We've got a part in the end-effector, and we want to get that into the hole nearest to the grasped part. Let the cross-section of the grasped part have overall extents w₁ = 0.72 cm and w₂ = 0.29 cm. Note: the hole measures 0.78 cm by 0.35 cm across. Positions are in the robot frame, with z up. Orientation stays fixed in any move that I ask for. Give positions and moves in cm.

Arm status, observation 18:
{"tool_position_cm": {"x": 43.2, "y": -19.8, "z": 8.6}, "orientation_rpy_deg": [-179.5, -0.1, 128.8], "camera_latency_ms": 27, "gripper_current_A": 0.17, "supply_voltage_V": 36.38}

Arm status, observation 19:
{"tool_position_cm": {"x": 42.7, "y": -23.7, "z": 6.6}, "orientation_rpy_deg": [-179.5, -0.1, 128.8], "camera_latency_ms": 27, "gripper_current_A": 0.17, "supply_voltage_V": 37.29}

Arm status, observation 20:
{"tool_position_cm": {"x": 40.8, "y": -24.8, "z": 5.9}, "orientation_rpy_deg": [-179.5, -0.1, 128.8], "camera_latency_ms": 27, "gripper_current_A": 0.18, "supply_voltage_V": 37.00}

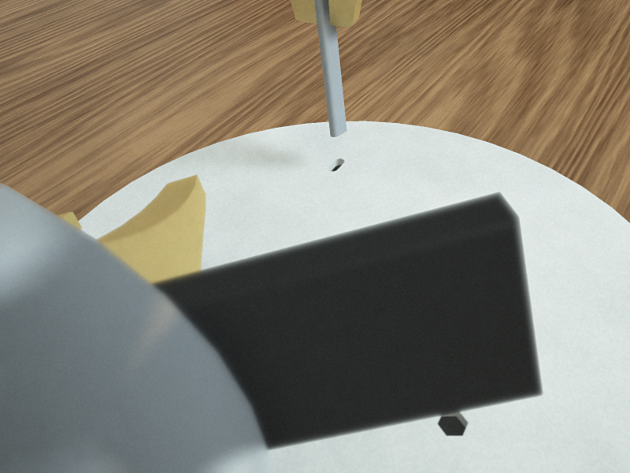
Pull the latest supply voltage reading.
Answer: 37.00 V

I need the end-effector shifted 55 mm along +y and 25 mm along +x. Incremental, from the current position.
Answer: {"x": 2.5, "y": 5.5, "z": 0.0}
